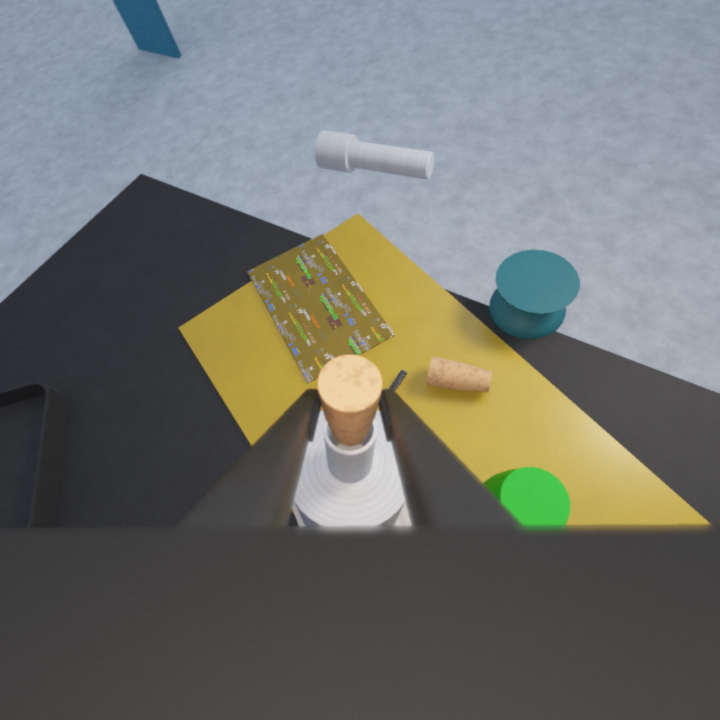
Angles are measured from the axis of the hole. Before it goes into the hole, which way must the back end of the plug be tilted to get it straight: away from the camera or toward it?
The back end must be tilted 1.7° away from the camera.
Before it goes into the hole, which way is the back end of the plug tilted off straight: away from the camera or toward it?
The back end is tilted 1.7° toward the camera.
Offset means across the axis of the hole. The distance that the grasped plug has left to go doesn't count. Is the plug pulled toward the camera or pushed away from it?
pulled
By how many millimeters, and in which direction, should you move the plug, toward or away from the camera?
4.0 mm away from the camera
